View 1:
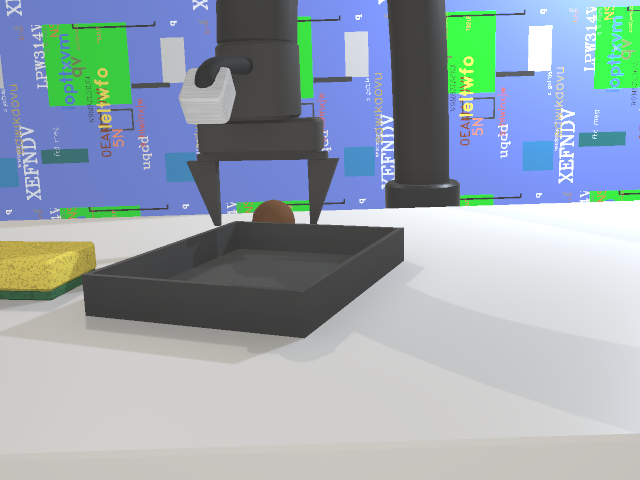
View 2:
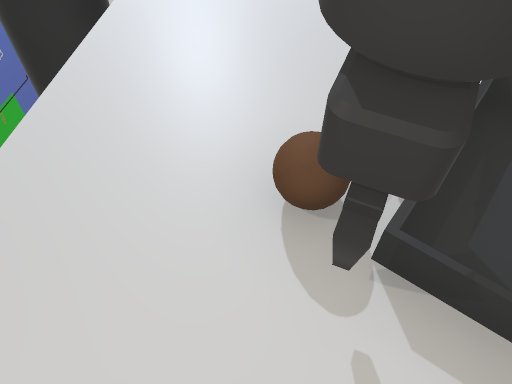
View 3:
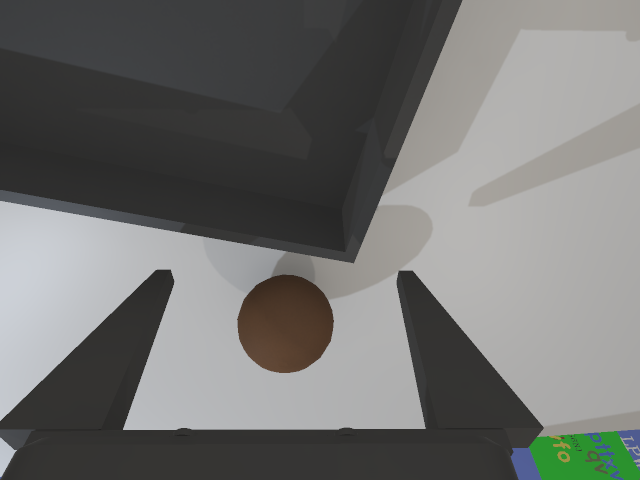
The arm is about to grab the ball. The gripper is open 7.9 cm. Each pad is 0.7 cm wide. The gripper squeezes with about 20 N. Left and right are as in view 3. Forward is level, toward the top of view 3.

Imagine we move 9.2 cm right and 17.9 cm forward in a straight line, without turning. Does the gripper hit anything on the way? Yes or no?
Yes
